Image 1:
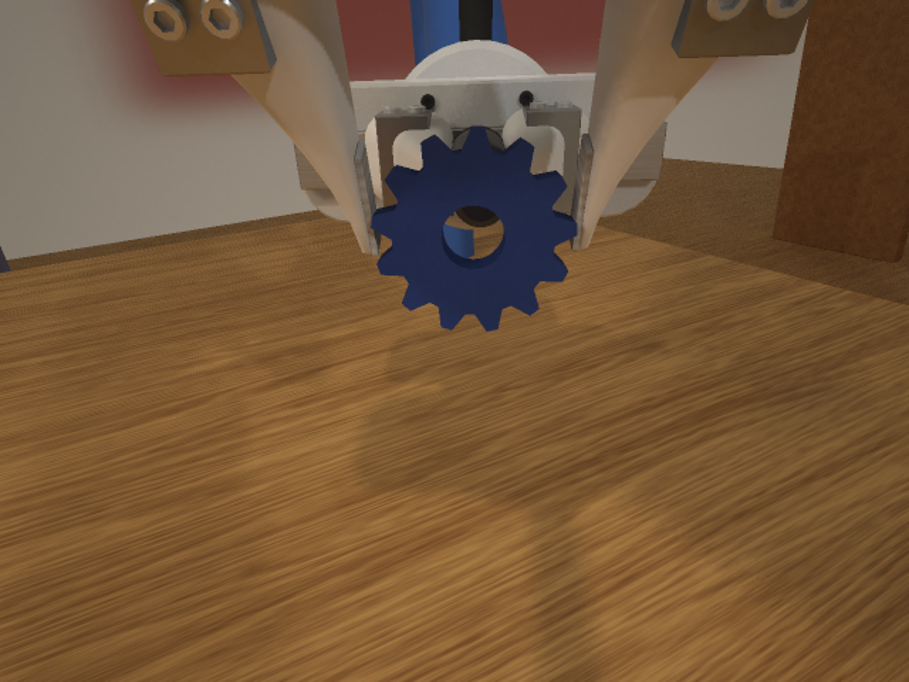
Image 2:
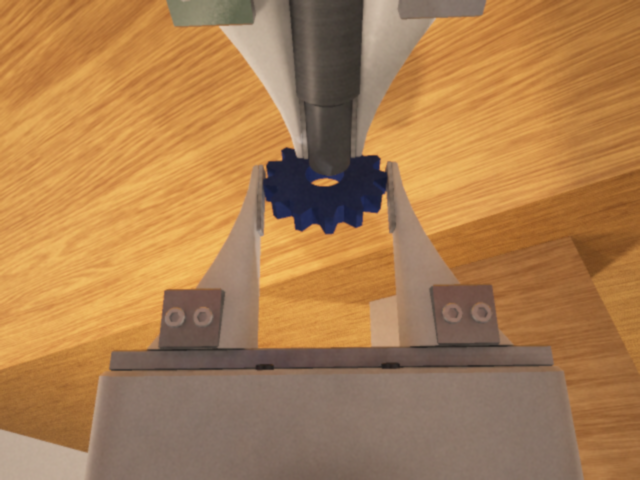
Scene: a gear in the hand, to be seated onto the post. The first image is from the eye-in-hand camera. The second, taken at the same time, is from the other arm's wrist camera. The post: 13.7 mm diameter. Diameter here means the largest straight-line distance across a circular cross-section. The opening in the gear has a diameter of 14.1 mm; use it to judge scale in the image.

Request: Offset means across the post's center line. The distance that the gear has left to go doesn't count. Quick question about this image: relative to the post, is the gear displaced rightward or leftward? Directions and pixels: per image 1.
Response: It's displaced leftward.

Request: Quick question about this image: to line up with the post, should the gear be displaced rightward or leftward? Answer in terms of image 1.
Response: It should be displaced rightward.

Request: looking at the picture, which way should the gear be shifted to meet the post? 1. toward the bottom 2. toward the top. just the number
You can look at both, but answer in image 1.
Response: 2

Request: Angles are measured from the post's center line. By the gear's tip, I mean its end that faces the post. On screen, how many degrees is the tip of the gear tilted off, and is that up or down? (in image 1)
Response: 3°, down
